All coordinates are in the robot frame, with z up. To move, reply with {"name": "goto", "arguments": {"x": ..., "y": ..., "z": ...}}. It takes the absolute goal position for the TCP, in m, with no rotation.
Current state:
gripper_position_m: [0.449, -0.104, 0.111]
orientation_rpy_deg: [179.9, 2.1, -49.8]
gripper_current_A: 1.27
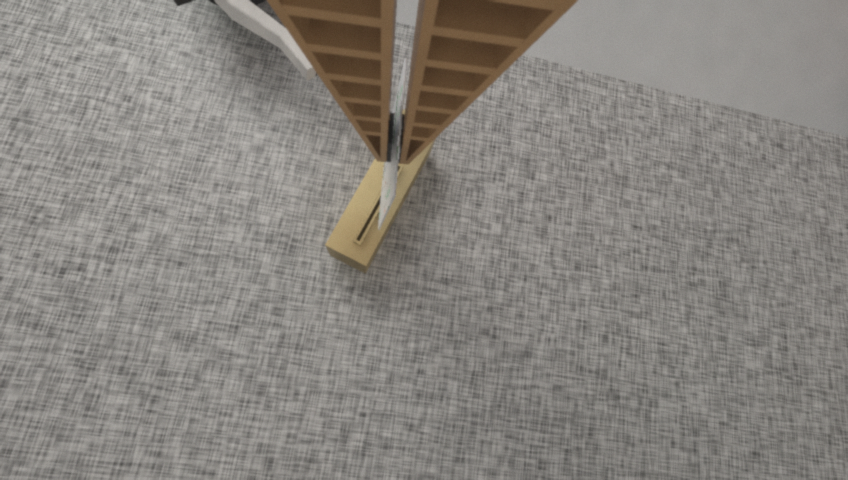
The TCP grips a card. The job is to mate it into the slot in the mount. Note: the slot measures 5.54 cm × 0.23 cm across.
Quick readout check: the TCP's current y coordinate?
-0.104

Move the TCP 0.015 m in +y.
{"name": "goto", "arguments": {"x": 0.449, "y": -0.089, "z": 0.111}}
